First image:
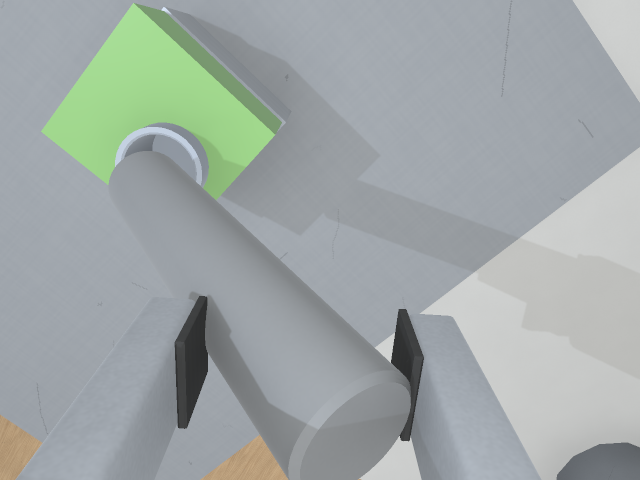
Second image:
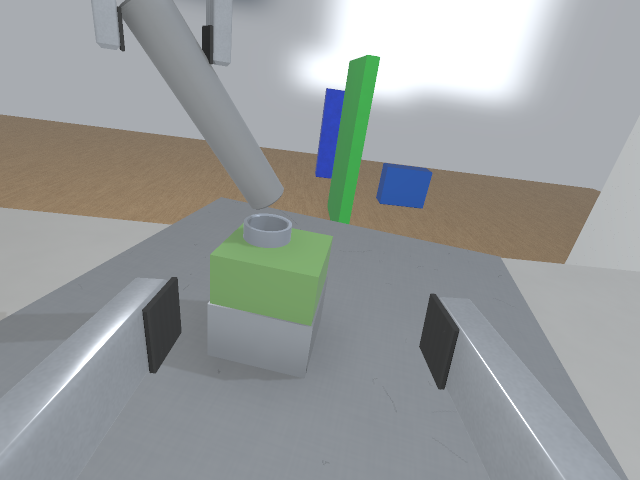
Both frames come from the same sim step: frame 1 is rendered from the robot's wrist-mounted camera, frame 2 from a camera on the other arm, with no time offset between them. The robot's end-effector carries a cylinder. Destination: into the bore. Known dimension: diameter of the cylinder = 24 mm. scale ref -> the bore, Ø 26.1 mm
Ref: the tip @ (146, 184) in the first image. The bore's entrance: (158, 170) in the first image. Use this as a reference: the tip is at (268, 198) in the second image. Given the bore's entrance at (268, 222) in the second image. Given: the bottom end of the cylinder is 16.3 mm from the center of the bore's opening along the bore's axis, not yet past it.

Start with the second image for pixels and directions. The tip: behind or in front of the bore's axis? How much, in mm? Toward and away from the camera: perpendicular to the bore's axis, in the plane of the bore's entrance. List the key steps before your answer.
The second image: tip at (268, 198), bore at (268, 222)
The first image: tip at (146, 184), bore at (158, 170)
Let g be the gap along the axis, d the offset away from the second image's camera, and s the offset to the right in the second image
s ≈ -1.3 mm
In the second image it looks 15.2 mm out along the axis: 0.92 g + 0.39 d = 15.2
In the first image it looks 6.1 mm out along the axis: 0.39 g + 0.81 d + 0.44 s = 6.1
Solving: g = 16.4 mm, d = 0.4 mm
So: 0.4 mm behind
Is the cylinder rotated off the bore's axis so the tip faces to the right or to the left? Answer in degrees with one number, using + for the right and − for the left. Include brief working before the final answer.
Tip at (268, 198)
50 mm back along its center line: (223, 127)
If it were straight, that would be at (274, 116)
The difference has a component of 49.7 px to the left
At about 1.81 px/mm, that's 49.7 / 1.81 = 27.5 mm
Its back end leans asin(27.5 / 50) = 33° that way, so its tip points to the right
So: 33
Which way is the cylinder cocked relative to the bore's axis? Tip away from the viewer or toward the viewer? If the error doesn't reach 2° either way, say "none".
away
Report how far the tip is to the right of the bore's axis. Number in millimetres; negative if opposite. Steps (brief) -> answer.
Tip at (268, 198), bore at (268, 222)
Gap along the axis ≈ 16.3 mm
Pushed straight in, it lands at (266, 222)
Its miss has a component of 1.9 px to the left
Scale that way ≈ 1.54 px/mm
Offset = 1.9 / 1.54 = 1.2 mm
So: -1.2
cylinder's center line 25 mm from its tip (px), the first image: (170, 213)
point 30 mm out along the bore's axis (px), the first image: (127, 193)
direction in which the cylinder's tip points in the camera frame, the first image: [-0.55, -0.43, 0.72]
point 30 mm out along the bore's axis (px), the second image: (271, 178)
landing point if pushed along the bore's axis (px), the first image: (161, 173)
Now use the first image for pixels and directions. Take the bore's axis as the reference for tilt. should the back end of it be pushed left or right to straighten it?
left
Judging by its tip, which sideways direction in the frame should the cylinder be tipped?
Right
